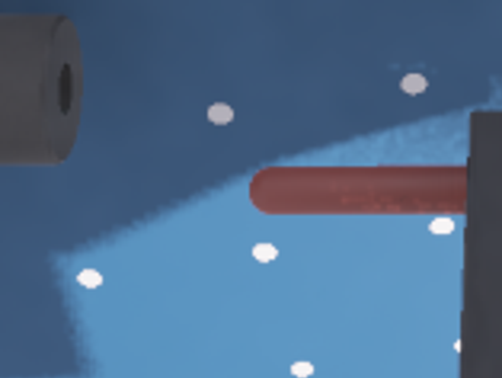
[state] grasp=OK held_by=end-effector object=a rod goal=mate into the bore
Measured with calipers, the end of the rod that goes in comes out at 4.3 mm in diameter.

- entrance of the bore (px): [65, 88]
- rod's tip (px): [249, 190]
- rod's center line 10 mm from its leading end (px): [359, 190]
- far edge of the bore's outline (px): [72, 90]
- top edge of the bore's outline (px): [66, 62]
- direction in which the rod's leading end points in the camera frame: [-1.00, 0.00, -0.01]

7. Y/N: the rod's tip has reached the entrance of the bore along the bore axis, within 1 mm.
no
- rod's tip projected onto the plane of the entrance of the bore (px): [58, 191]
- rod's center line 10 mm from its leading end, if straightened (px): [359, 190]
